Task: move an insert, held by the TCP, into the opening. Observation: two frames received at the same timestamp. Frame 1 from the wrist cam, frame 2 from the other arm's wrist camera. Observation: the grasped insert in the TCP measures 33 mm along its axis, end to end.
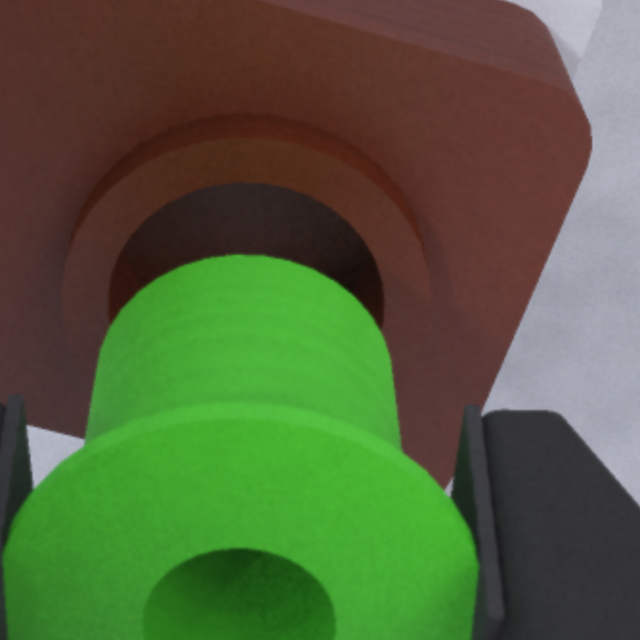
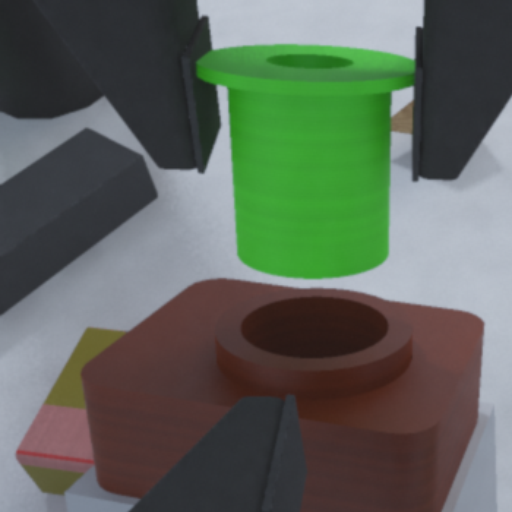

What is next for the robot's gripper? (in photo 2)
It's lined up and straight, so push it straight in.
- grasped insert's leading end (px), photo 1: [244, 386]
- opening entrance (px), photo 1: [246, 308]
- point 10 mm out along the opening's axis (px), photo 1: [244, 362]
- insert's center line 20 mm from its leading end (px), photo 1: [241, 521]
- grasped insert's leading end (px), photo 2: [314, 251]
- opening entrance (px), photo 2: [315, 325]
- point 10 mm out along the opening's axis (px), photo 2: [314, 274]
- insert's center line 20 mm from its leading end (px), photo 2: [311, 138]
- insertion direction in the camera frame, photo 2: [-0.06, 0.89, 0.44]
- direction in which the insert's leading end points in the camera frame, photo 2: [-0.06, 0.89, 0.44]
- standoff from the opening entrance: 14.5 mm
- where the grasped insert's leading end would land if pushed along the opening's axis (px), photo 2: [315, 324]
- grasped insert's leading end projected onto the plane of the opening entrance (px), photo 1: [246, 307]
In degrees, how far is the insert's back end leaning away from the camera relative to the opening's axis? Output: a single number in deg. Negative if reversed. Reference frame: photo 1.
0.0
